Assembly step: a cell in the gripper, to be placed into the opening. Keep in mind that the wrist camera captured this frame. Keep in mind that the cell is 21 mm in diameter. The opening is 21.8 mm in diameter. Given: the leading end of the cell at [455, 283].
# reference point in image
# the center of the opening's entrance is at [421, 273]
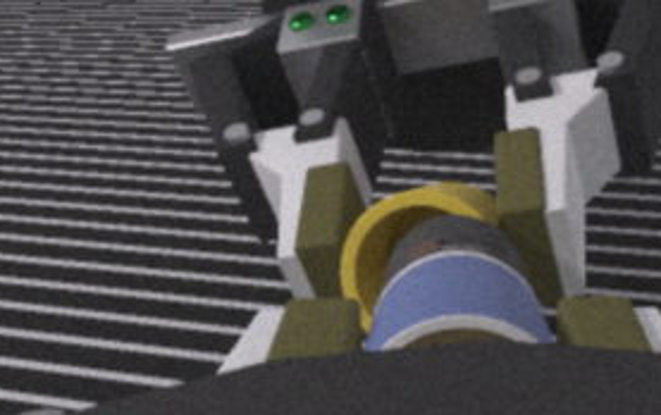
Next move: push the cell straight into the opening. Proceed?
Not yet. Tilt the cell's back end 9 degrees to the left and 3 degrees toward the top of the picture, pivoting on its leading end. Move the cell 0.7 cm to the left. Then guide it straight in.
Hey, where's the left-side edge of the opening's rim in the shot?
[354, 272]
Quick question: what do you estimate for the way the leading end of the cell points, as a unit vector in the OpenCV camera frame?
[-0.03, -0.07, 1.00]
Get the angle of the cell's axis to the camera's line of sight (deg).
11 degrees
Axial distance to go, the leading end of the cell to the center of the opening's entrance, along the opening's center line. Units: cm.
Can't tell exactly from nearly end-on: roughly 0 to 1.3 cm. A side view would settle it.
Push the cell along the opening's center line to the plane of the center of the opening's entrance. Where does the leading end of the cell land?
[463, 276]
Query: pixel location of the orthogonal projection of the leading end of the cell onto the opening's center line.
[411, 280]
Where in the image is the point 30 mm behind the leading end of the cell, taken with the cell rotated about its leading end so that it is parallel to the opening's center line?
[420, 314]
